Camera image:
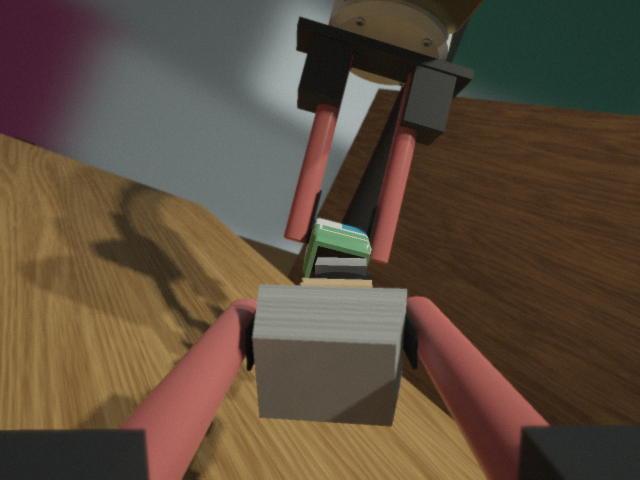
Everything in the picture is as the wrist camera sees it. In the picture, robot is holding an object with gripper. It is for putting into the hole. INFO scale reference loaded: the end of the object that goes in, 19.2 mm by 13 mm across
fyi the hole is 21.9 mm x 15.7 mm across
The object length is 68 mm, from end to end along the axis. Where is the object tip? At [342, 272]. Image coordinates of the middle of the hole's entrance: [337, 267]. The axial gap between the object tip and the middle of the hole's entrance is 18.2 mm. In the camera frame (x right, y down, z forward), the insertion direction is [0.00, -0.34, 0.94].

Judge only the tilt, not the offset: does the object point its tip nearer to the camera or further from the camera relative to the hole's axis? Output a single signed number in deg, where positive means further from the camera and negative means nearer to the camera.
2
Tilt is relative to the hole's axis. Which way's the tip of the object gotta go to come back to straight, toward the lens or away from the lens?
Toward
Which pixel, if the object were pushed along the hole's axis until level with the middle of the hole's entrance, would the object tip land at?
[340, 255]
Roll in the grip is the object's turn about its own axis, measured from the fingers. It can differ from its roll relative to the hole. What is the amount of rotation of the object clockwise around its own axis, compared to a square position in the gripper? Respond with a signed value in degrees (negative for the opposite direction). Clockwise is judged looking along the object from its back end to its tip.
0
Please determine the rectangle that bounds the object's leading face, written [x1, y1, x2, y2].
[319, 257, 365, 287]
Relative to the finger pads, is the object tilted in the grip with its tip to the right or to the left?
Right
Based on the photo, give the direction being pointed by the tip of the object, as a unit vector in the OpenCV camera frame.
[0.10, -0.30, 0.95]
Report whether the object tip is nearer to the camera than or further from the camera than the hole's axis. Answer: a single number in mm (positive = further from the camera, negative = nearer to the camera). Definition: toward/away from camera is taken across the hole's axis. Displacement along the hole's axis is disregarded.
-5.4
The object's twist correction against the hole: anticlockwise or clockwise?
The twist correction is clockwise.
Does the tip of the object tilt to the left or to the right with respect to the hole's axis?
Right
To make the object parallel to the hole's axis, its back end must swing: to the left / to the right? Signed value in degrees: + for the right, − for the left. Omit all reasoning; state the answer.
5
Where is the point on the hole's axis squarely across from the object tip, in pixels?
[337, 284]
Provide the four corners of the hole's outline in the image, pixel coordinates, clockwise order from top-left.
[318, 245], [365, 257], [355, 288], [309, 276]
